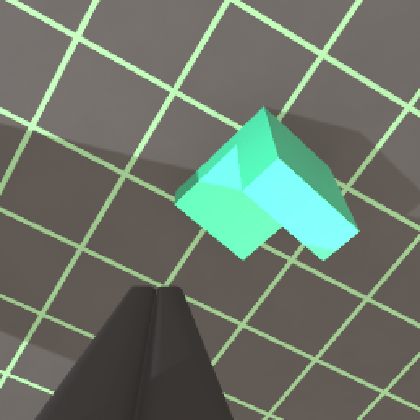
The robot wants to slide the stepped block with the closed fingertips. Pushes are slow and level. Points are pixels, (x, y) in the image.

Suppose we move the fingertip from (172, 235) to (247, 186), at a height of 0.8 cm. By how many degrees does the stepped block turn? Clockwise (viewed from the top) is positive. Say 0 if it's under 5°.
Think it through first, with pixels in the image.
In the image, it goes mostly right.
The center of mass is at (272, 185). Projected to the push's height, it's at (269, 170).
The push's line passes through the center of mass.
Pushing right, through the center of mass, slides it with almost no turn.
Answer: 0
